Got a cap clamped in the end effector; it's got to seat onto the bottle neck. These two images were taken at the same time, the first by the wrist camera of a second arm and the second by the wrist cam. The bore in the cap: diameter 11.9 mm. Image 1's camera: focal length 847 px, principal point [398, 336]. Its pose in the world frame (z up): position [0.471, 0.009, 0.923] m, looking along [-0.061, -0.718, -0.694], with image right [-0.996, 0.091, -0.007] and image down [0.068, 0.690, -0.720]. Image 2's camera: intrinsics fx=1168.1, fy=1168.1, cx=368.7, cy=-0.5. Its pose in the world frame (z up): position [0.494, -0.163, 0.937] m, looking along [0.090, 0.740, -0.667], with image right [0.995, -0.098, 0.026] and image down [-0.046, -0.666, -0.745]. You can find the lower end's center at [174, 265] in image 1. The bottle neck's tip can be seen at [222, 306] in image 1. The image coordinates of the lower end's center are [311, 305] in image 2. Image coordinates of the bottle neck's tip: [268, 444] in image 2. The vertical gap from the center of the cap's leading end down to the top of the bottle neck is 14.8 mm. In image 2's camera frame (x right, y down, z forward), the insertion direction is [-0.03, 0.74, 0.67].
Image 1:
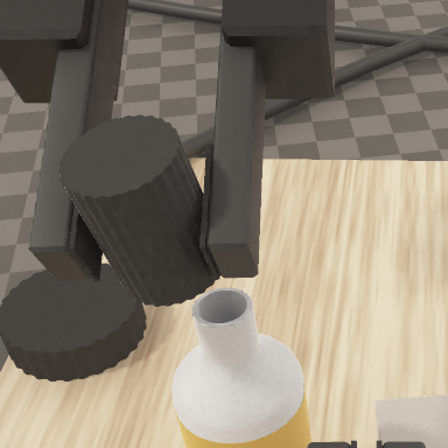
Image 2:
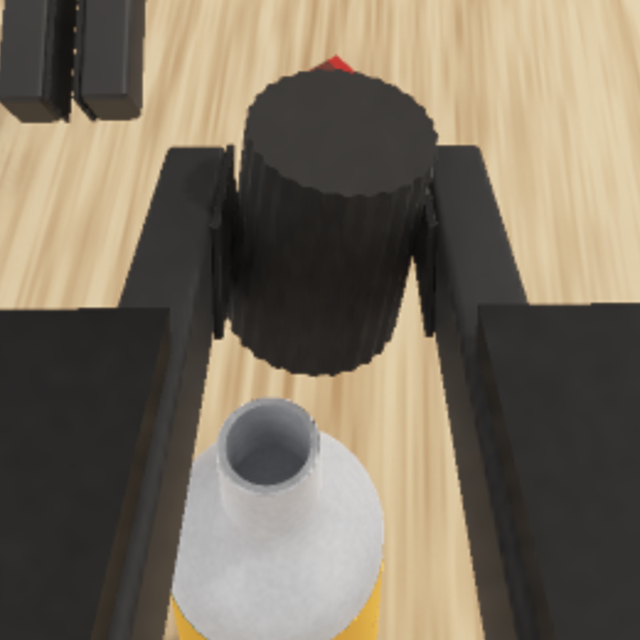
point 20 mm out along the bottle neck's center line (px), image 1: [203, 213]
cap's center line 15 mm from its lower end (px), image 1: [139, 195]
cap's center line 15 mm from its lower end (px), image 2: [331, 192]
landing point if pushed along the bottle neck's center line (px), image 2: [312, 384]
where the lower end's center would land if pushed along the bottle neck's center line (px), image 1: [191, 332]

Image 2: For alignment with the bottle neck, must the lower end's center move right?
no

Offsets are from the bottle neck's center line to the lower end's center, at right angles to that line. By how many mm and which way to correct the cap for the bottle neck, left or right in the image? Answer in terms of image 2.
4.8 mm left

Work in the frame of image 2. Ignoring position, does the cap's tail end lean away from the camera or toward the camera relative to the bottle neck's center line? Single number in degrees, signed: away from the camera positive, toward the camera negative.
8

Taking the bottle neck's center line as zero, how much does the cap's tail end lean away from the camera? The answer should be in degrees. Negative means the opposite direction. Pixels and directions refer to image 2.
8

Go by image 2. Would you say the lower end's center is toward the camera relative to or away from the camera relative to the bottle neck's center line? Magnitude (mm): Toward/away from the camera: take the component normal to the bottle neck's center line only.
away, 6.3 mm

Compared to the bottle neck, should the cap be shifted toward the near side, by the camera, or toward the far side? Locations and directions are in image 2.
Toward the near side, 6.3 mm.

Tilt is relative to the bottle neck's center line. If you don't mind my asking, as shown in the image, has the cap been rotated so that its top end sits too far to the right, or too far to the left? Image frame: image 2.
Its top end sits 8° too far to the right.

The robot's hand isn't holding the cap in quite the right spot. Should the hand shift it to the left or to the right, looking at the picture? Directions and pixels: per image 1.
It should shift it to the right.

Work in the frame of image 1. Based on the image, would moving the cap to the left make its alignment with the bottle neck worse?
Yes
